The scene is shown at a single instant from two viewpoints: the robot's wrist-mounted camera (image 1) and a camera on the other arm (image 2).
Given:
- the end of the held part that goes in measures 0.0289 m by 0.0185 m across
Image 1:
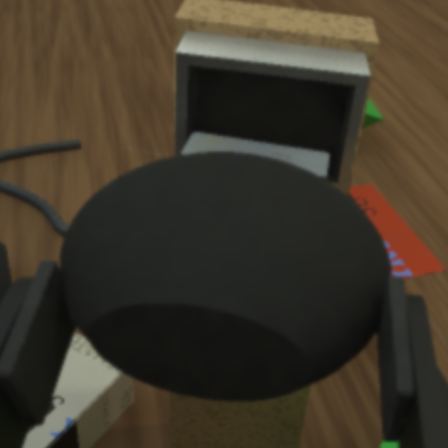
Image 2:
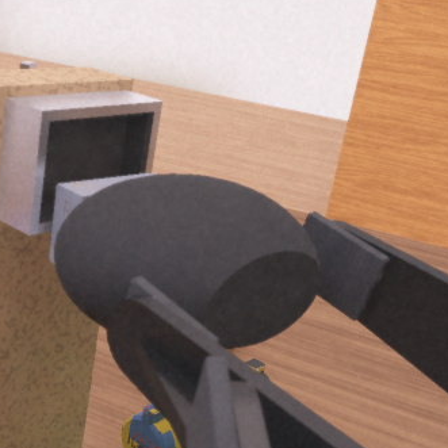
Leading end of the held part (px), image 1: (258, 178)
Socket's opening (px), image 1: (267, 127)
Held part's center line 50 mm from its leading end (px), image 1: (201, 348)
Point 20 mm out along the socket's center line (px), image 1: (261, 176)
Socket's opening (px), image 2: (98, 165)
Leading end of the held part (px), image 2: (99, 213)
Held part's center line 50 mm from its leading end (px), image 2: (260, 296)
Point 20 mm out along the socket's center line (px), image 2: (161, 190)
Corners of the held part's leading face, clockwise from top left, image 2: (56, 183), (148, 173), (138, 240), (49, 256)
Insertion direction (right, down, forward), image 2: [-0.66, -0.33, 0.68]
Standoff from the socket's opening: 3.1 mm
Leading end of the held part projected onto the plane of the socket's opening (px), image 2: (90, 209)
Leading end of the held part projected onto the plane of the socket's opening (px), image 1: (259, 170)

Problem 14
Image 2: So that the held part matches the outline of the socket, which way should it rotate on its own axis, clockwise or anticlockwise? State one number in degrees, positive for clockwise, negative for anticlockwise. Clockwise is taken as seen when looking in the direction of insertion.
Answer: 0

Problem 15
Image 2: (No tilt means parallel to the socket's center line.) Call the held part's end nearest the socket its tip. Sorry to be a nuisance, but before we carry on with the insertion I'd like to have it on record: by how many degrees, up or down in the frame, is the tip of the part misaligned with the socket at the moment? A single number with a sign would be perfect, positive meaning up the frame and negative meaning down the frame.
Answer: +2°

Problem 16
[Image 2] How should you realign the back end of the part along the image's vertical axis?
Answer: Tilt it up

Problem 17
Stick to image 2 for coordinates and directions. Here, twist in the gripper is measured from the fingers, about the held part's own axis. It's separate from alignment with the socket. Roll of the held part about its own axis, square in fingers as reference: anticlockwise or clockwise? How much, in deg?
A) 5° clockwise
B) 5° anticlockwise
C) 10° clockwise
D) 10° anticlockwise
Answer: A

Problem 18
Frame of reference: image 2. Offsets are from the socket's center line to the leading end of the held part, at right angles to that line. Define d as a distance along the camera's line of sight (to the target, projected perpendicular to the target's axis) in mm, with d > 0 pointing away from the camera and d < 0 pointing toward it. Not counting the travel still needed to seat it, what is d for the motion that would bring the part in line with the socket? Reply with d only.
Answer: -3.6

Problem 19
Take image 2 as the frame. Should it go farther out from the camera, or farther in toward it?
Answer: Farther in toward the camera, 3.6 mm.

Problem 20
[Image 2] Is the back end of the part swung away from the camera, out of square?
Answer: No
